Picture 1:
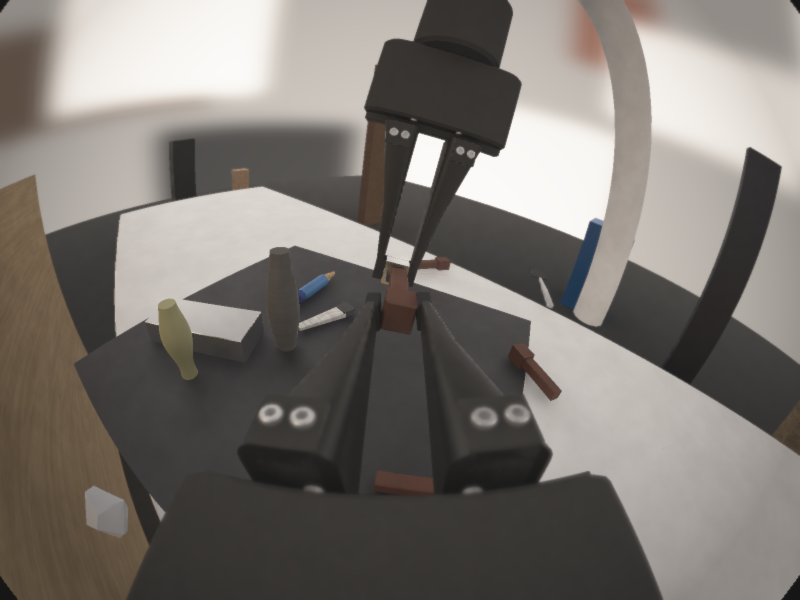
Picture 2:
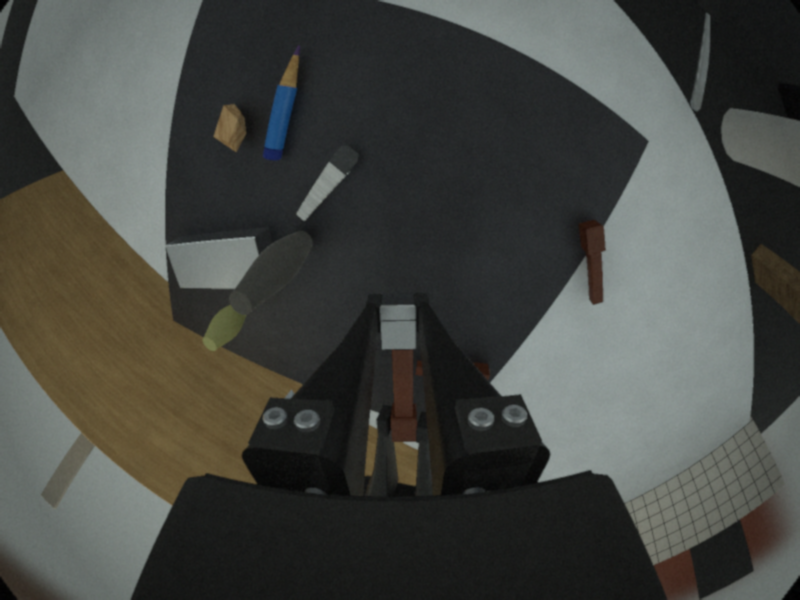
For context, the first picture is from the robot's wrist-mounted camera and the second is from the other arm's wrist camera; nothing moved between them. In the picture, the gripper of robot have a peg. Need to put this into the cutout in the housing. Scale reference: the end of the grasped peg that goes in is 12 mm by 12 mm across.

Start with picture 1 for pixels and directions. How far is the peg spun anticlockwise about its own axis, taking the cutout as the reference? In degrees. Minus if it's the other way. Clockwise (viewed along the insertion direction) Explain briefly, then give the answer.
Across its tip, its midline runs from [390, 274] to [405, 277]
Matched to the cutout, that would run from [390, 274] to [405, 278]
So it's rolled about 2° anticlockwise
Answer: 2
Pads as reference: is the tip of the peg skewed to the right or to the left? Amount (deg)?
1° left
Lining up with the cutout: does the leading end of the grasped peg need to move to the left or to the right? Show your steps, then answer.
Tip at [398, 276], cutout at [395, 274]
Gap along the axis ≈ 2.3 mm
Pushed straight in, it lands at [397, 275]
Its miss has a component of 2.8 px to the right
Scale that way ≈ 1.32 px/mm
Offset = 2.8 / 1.32 = 2.1 mm
Answer: left
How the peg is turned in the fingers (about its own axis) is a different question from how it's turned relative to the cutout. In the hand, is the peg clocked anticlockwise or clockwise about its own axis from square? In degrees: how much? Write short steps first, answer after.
Across its tip, its midline runs from [390, 274] to [405, 277]
Square in the fingers, that would run from [390, 276] to [405, 276]
So it's rolled about 14° clockwise
Answer: 14° clockwise
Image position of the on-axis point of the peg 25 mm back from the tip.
[398, 286]
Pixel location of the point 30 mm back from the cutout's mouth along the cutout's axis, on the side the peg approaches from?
[394, 287]
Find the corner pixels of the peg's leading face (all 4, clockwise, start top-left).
[391, 266], [407, 270], [403, 285], [388, 281]
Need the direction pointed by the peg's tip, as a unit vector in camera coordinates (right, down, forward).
[-0.01, -0.34, 0.94]
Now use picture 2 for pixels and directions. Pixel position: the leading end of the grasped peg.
[402, 344]
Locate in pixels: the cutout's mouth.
[398, 340]
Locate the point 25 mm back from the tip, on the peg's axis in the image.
[403, 378]
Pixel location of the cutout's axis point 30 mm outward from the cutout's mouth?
[400, 381]
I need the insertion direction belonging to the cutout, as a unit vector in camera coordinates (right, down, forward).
[-0.02, -0.93, -0.37]
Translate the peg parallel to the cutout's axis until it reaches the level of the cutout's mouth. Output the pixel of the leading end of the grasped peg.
[402, 340]
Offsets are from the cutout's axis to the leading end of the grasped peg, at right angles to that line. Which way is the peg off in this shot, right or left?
It's off to the right.
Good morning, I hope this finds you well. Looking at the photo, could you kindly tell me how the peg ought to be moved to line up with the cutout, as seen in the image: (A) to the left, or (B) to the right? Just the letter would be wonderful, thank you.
A
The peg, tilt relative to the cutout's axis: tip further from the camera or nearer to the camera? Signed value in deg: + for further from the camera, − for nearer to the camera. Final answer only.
0
